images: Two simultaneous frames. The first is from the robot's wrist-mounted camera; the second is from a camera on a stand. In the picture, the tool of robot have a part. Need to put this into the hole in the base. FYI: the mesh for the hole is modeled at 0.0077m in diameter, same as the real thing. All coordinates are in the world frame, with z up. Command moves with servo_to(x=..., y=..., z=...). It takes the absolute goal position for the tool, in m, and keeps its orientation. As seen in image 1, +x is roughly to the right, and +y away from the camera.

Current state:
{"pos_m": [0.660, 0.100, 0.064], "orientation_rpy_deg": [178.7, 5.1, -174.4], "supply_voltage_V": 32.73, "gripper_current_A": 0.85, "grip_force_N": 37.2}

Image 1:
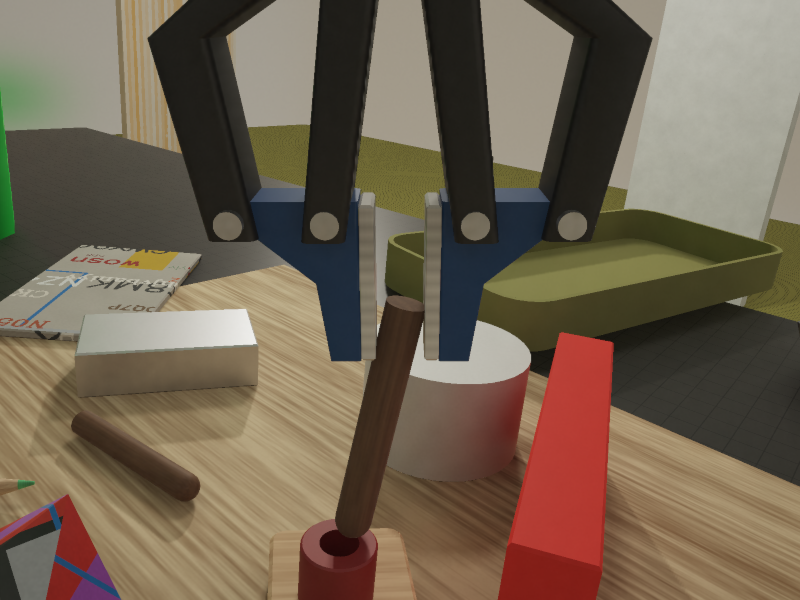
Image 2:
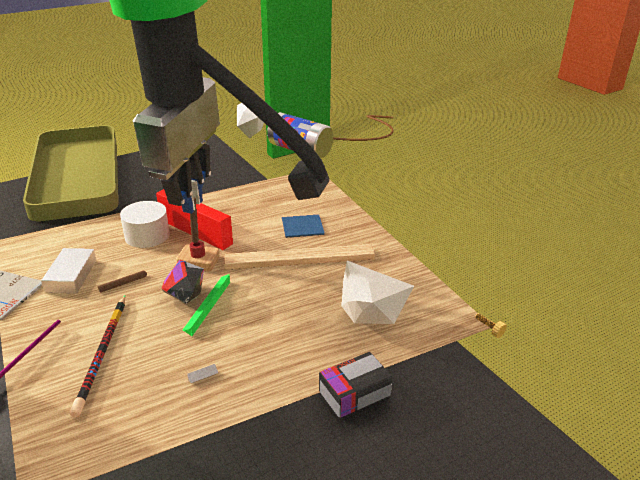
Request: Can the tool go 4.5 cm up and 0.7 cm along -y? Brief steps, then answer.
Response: Now at [0.660, 0.100, 0.064]
Move by [0.000, -0.007, 0.045]
x: 0.660 + 0.000 = 0.660
y: 0.100 - 0.007 = 0.093
z: 0.064 + 0.045 = 0.109
Final answer: servo_to(x=0.660, y=0.093, z=0.109)
